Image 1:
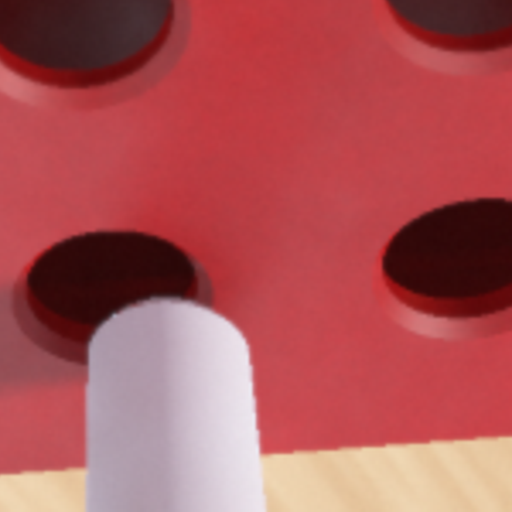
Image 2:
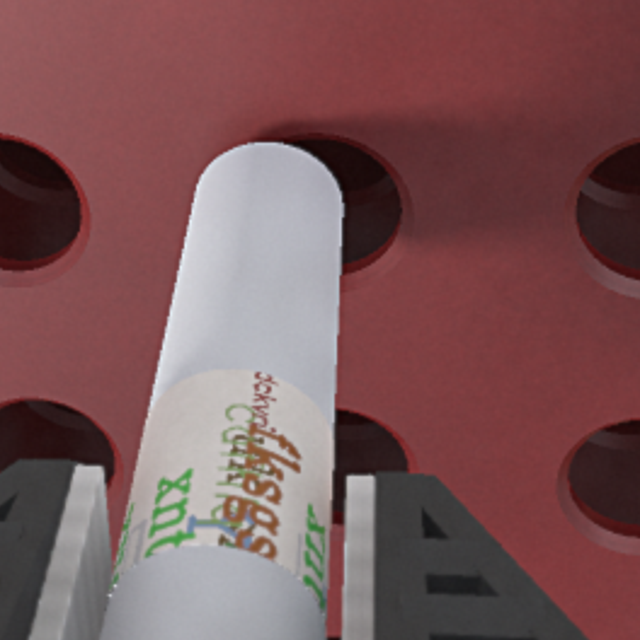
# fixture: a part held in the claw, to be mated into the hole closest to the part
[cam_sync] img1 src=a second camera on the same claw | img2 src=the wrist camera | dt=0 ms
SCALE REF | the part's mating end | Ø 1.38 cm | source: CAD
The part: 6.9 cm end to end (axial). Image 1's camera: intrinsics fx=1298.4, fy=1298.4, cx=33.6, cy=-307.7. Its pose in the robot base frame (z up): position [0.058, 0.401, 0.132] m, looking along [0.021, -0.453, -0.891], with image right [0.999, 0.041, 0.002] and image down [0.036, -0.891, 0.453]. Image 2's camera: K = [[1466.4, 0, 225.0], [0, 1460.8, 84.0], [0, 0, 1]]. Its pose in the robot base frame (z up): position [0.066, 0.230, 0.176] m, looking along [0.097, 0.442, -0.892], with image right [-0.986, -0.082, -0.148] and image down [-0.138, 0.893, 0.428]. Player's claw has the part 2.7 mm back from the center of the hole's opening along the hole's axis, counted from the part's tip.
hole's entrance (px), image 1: [112, 300]
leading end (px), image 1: [167, 348]
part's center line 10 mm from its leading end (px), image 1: [172, 459]
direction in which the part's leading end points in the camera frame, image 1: [0.05, -0.43, 0.90]
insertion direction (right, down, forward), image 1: [0.00, -0.45, 0.89]
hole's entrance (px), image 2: [320, 215]
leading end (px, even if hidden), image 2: [269, 201]
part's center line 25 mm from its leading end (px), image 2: [247, 368]
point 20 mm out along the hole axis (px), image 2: [298, 337]
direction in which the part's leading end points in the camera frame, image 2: [0.09, -0.45, 0.89]
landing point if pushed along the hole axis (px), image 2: [272, 187]
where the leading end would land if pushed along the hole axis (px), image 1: [165, 320]
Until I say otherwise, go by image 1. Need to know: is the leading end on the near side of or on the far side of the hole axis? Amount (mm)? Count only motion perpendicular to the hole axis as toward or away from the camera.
3.0 mm to the far side
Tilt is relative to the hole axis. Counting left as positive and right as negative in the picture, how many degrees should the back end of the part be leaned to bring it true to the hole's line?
-3°
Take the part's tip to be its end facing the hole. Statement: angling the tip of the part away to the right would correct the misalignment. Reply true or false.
false
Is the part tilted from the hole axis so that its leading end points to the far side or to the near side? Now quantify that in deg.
2° to the far side
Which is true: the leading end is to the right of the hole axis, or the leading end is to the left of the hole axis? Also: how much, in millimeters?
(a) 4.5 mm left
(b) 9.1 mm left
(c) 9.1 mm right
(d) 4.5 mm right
d
